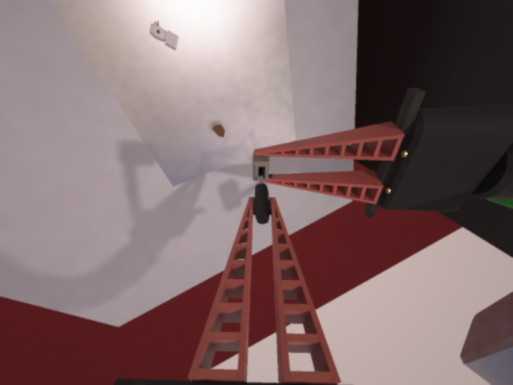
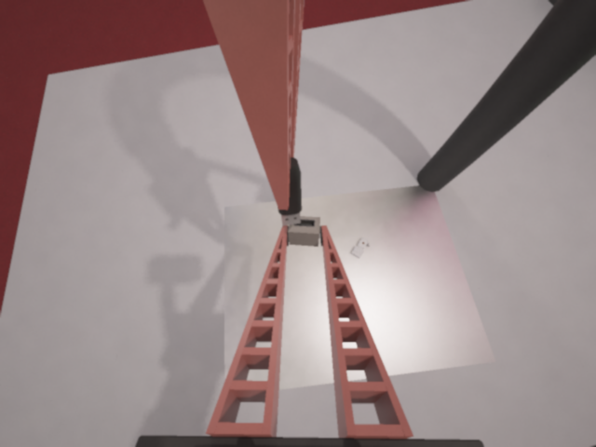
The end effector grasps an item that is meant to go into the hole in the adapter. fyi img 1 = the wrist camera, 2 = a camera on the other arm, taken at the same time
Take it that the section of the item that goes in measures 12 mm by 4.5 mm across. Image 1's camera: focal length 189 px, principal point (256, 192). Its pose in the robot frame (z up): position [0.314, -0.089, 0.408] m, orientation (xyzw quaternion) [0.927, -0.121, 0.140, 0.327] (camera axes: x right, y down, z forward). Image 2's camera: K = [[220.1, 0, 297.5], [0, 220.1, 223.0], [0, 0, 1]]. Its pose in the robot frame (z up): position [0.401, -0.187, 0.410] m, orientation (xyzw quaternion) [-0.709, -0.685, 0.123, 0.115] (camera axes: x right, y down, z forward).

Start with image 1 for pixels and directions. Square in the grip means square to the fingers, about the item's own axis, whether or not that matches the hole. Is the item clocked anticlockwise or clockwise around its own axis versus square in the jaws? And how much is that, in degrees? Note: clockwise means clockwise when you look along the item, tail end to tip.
15° anticlockwise
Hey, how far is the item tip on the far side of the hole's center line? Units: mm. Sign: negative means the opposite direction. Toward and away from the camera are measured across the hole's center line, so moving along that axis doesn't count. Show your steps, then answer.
Image 1: tip at (261, 181), hole at (261, 172)
Image 2: tip at (291, 222), hole at (304, 222)
Let g be the gap along the axis, d the offset away from image 1's camera, and s the offset to the right in image 1
s ≈ 0.0 mm
In image 1 it looks 7.4 mm out along the axis: 0.57 g + 0.82 d = 7.4
In image 2 it looks -8.8 mm across the axis (right is positive): -1.0 d - 0.06 s = -8.8
Solving: g = 0.3 mm, d = 8.8 mm
=> +8.8
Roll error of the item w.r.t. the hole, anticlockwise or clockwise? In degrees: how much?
15° anticlockwise
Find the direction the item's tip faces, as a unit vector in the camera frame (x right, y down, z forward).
[0.02, -0.65, 0.76]
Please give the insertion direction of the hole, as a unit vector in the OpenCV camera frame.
[0.01, -0.65, 0.76]
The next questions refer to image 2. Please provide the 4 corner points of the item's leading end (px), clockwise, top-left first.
(281, 220), (299, 218), (300, 223), (282, 226)
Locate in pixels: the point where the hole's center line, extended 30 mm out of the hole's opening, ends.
(304, 187)
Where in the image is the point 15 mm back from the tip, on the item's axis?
(289, 205)
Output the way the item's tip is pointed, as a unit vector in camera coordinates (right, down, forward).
[0.03, 0.65, 0.76]
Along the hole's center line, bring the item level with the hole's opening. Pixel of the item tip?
(291, 222)
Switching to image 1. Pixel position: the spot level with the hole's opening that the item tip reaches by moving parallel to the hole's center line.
(261, 180)
